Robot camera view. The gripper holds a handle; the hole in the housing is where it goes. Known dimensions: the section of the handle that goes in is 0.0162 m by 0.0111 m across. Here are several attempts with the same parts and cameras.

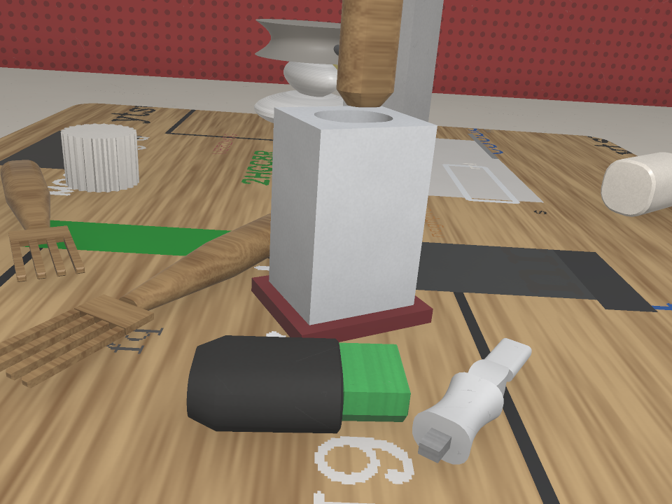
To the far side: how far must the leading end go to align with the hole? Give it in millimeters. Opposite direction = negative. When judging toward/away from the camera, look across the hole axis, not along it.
-2
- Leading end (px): (363, 105)

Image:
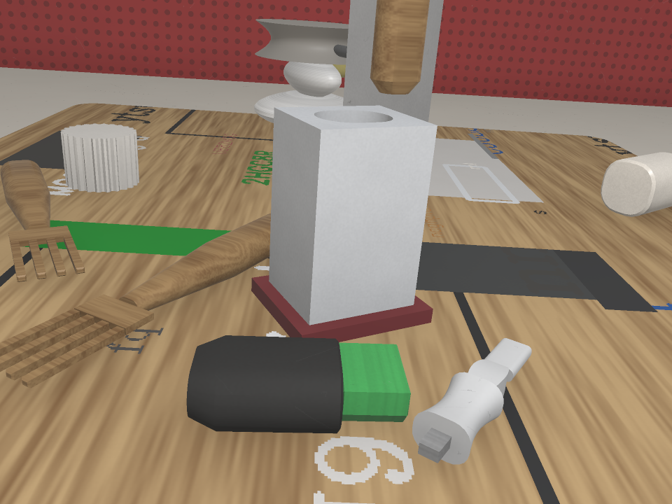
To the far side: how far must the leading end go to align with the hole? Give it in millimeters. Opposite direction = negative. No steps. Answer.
-28
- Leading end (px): (393, 92)

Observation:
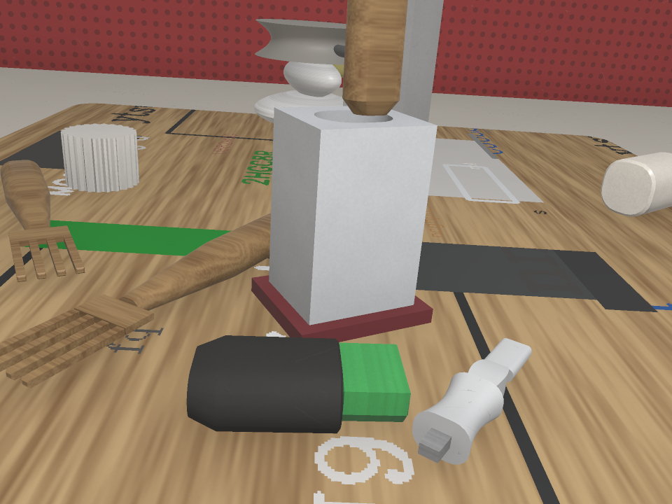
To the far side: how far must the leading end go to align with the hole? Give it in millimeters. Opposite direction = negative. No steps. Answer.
-3
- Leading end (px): (369, 113)

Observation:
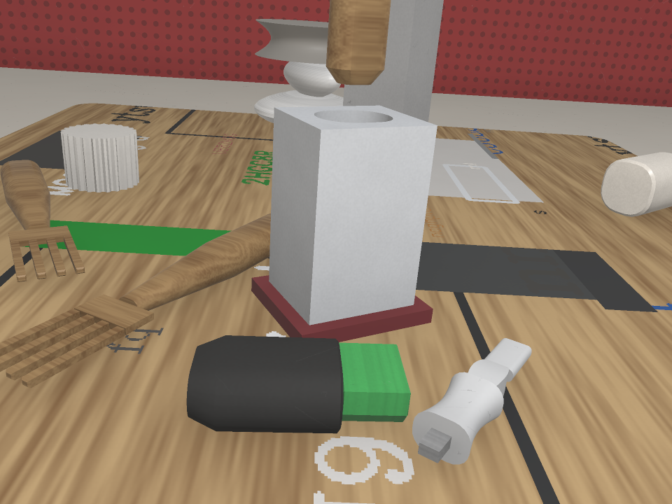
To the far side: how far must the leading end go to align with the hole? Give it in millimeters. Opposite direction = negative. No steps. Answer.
-1
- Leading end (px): (354, 83)

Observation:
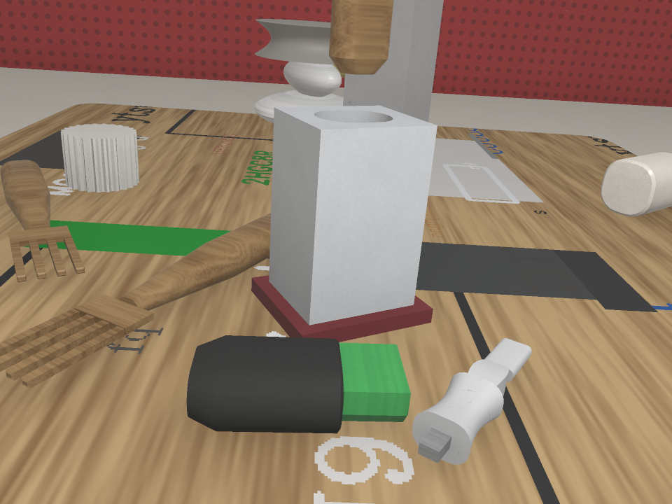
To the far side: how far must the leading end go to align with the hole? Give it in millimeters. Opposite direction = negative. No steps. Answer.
0
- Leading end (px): (357, 72)

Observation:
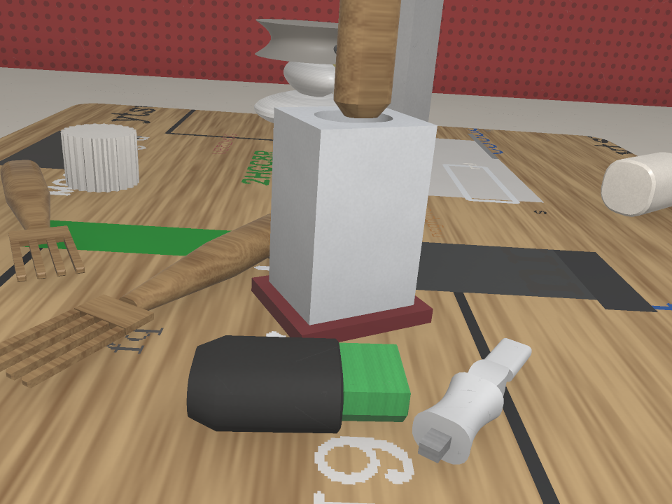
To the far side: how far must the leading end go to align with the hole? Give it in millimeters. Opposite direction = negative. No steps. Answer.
0
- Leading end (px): (361, 115)

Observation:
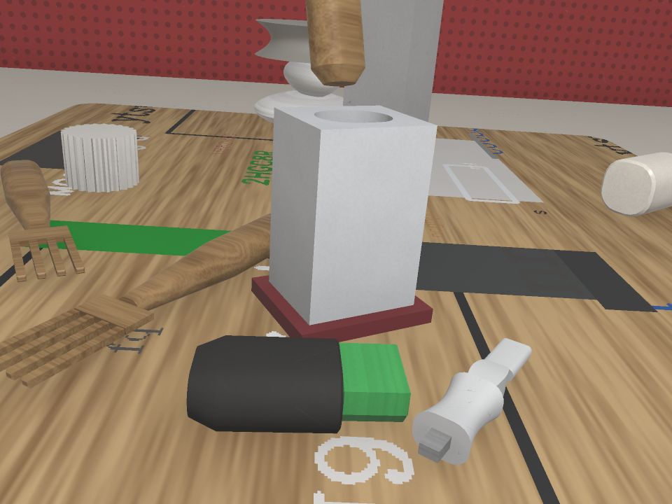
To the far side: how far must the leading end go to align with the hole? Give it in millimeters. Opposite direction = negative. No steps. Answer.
-1
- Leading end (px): (339, 83)

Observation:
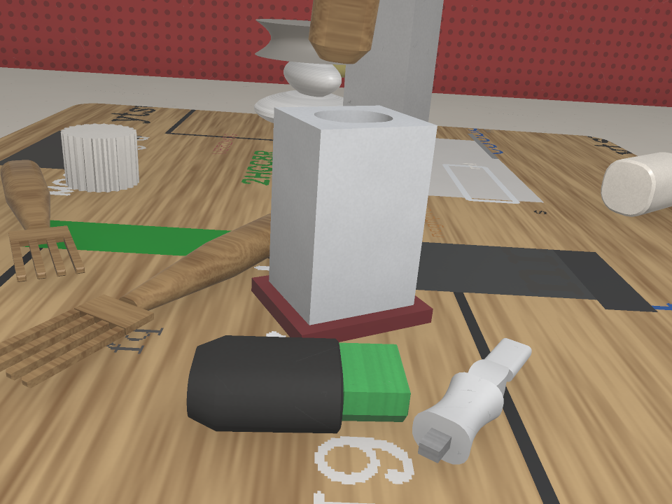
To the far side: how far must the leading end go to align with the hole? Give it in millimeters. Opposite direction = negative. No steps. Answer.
3
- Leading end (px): (337, 59)
